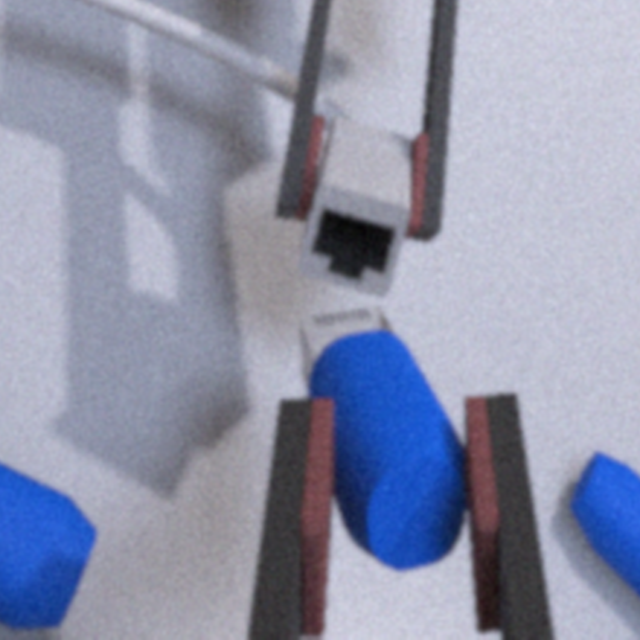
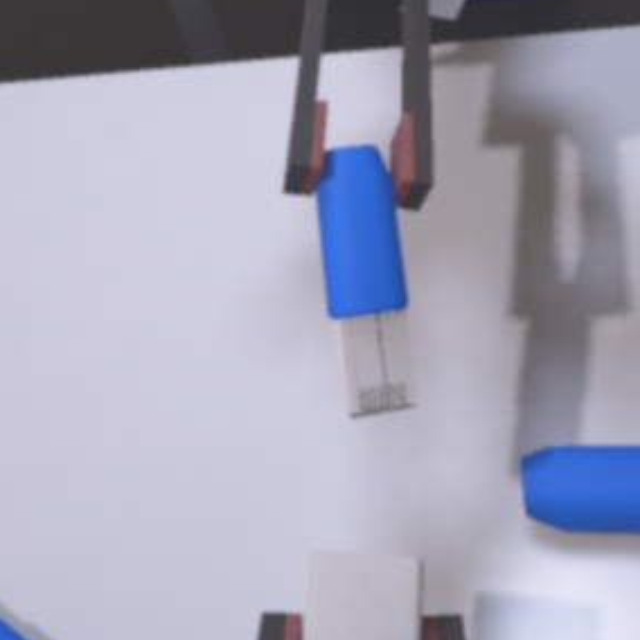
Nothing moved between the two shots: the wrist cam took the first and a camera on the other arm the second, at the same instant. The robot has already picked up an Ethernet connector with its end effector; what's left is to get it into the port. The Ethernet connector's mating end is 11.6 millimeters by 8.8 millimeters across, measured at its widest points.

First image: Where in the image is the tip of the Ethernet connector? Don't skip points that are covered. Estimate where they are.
(340, 337)
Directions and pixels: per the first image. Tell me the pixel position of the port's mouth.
(353, 240)
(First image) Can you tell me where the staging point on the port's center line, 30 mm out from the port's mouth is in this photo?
(337, 381)
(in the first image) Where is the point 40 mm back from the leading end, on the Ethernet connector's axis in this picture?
(409, 494)
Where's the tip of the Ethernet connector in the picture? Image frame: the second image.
(380, 410)
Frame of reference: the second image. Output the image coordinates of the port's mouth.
(370, 557)
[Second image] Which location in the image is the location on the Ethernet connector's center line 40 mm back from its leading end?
(351, 169)
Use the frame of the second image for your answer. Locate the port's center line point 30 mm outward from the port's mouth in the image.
(384, 341)
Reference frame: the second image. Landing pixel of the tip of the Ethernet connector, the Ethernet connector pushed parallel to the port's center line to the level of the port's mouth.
(371, 558)
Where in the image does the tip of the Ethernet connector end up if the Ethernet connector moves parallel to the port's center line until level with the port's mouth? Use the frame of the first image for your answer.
(350, 251)
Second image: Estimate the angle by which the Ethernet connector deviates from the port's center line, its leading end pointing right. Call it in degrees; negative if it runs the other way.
12
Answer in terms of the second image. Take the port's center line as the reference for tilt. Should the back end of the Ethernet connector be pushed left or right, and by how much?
Right, 12°
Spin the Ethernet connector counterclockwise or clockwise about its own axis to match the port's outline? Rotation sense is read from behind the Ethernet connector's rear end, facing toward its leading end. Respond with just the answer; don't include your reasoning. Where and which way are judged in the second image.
Clockwise
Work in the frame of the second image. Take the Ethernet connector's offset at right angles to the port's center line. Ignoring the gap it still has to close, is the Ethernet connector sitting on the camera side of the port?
No
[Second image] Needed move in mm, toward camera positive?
1.8 mm
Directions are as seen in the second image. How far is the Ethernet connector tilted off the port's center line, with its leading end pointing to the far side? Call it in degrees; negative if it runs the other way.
18
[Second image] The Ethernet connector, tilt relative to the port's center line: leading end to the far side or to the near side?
Far side
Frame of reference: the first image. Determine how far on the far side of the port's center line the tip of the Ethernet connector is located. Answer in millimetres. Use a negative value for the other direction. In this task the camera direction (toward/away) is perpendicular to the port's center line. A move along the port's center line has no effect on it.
1.8
